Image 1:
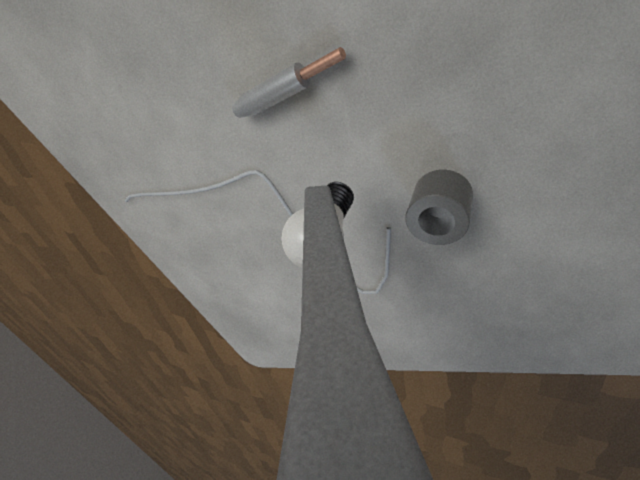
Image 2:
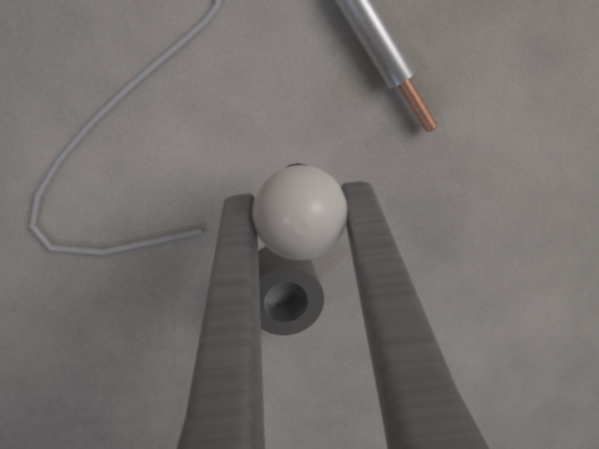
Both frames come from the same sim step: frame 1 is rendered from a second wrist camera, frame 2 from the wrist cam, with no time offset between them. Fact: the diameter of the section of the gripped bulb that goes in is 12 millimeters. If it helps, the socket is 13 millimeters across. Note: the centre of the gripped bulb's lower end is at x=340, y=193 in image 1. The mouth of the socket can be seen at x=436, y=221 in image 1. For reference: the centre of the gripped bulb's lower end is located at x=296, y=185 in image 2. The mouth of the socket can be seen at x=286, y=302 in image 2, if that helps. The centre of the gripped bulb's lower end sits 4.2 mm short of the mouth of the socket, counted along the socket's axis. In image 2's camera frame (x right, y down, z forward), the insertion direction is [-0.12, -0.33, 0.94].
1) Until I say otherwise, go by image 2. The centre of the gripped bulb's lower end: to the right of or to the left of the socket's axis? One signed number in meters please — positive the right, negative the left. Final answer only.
0.012
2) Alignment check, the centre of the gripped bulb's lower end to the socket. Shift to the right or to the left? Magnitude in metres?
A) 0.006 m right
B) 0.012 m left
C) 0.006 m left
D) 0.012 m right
B
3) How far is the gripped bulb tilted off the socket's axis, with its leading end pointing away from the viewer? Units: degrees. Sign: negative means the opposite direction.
3
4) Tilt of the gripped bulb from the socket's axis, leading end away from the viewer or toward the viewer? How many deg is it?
Away, 3 degrees
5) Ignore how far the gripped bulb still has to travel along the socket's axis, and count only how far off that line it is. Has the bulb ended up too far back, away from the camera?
No
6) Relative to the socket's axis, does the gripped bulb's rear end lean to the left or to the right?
Left
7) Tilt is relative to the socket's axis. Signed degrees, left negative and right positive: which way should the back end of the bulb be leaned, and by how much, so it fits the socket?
+5°
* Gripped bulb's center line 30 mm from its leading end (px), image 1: x=306, y=248
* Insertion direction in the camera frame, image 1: [0.37, -0.62, 0.70]
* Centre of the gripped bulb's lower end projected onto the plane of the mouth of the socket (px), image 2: x=294, y=181
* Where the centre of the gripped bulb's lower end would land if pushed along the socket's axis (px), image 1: x=343, y=188
